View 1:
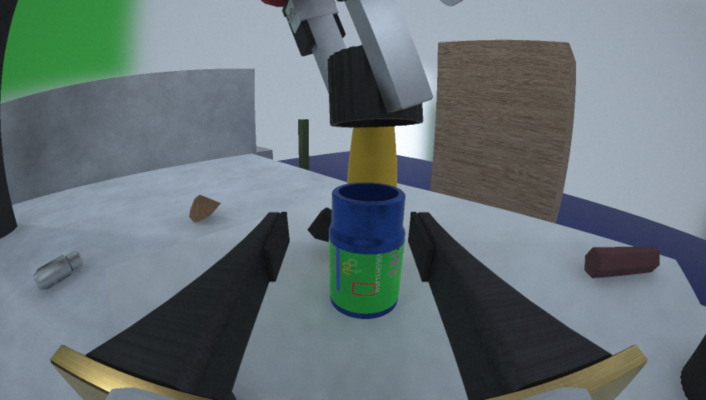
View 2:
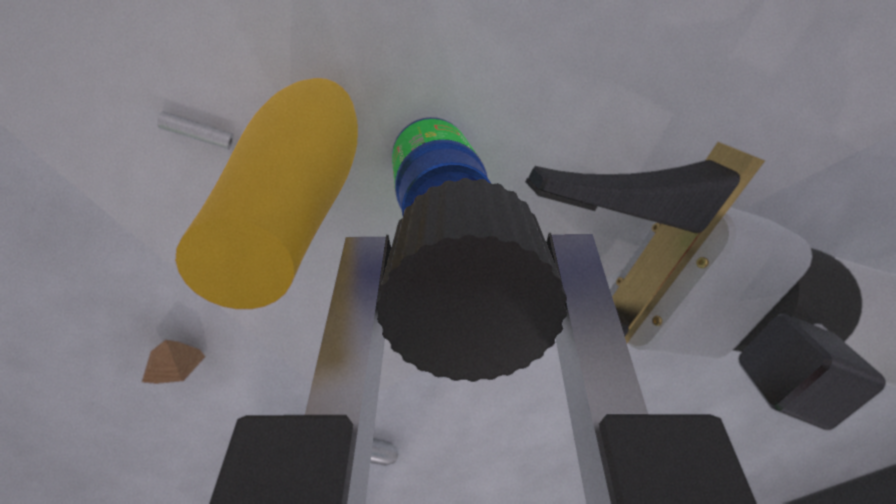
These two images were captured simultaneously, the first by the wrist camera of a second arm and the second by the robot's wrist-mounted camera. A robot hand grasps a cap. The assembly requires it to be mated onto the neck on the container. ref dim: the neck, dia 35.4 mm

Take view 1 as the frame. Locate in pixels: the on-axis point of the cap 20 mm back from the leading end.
(374, 81)
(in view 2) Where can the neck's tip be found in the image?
(450, 209)
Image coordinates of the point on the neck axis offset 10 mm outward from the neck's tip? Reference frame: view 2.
(454, 222)
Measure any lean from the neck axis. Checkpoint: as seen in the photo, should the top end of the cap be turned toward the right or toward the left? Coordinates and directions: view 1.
right
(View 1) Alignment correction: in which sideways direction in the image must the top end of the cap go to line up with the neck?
Right
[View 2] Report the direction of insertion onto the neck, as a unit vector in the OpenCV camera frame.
[-0.15, -0.52, 0.84]
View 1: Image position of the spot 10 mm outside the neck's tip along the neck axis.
(369, 171)
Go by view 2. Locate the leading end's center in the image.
(467, 247)
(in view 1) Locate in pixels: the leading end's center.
(376, 123)
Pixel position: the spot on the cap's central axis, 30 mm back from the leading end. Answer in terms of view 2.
(471, 315)
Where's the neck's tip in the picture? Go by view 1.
(368, 191)
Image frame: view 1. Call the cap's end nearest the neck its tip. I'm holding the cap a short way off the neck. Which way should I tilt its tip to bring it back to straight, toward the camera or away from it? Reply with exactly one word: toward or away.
away
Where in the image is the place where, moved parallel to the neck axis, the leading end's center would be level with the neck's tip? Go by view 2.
(450, 202)
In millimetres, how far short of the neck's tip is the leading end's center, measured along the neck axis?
32.2 mm
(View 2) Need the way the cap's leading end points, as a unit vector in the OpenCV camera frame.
[0.01, -0.52, 0.85]
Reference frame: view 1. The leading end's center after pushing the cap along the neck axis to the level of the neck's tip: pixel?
(374, 191)
